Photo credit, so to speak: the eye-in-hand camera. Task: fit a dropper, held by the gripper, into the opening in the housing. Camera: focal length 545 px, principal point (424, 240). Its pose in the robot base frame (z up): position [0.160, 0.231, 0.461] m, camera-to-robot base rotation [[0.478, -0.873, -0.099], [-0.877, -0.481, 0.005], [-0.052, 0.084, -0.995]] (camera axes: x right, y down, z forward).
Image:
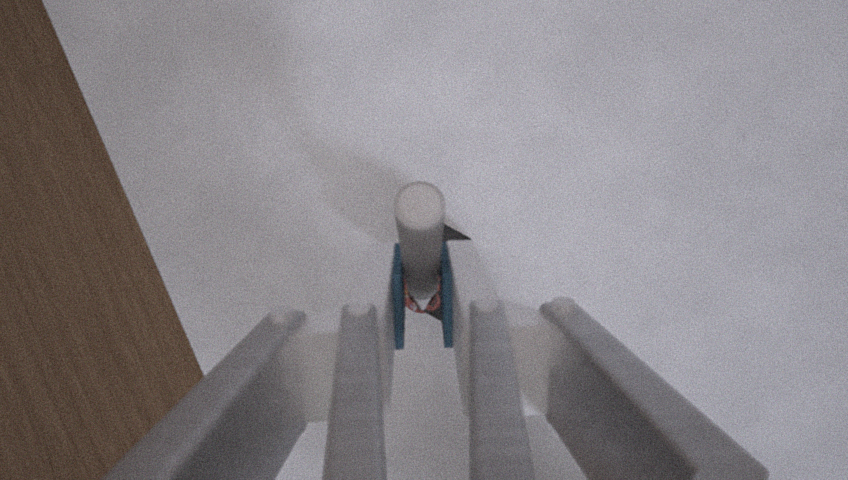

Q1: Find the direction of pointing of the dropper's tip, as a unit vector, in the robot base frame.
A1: [-0.35, -0.14, -0.93]

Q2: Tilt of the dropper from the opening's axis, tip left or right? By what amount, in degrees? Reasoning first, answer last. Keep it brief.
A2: Tip at (422, 308)
50 mm back along its center line: (421, 279)
If it were straight, that would be at (414, 342)
The difference has a component of 7.3 px right
At about 3.26 px/mm, that's 7.3 / 3.26 = 2.2 mm
Its rear end leans asin(2.2 / 50) = 3° that way, so its tip points left
Answer: left, 3°

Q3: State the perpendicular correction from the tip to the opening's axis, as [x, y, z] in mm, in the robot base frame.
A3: [5.0, 3.3, 0.0]

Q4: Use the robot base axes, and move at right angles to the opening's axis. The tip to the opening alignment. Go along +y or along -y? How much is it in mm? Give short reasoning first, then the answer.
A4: Move right ≈ -0.5 mm, along [0.48, -0.88, 0.00]
Move toward the bottom of the picture ≈ -5.9 mm, along [-0.88, -0.48, 0.00]
y: -0.5 × -0.88 + -5.9 × -0.48 = 3.3 mm
Answer: +y, 3.3 mm

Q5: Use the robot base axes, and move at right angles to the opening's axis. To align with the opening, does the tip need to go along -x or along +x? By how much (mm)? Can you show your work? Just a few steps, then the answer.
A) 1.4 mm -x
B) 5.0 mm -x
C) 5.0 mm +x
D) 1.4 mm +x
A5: Move right ≈ -0.5 mm, along [0.48, -0.88, 0.00]
Move toward the bottom of the picture ≈ -5.9 mm, along [-0.88, -0.48, 0.00]
x: -0.5 × 0.48 + -5.9 × -0.88 = 5.0 mm
Answer: C

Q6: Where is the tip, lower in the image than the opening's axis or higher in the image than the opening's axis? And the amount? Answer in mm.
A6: lower, 5.9 mm

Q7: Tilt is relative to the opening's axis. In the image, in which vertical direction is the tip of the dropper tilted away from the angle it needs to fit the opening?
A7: Down

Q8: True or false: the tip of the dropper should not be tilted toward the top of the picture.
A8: False

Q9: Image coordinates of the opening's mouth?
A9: (422, 291)

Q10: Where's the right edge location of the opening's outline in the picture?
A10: (436, 291)

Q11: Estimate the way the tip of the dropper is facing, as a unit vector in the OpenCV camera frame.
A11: [0.00, 0.30, 0.96]

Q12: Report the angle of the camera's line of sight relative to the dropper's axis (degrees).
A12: 10°

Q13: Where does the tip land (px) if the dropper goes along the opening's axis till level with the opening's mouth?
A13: (423, 305)

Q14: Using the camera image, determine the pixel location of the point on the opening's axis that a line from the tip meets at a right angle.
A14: (421, 293)
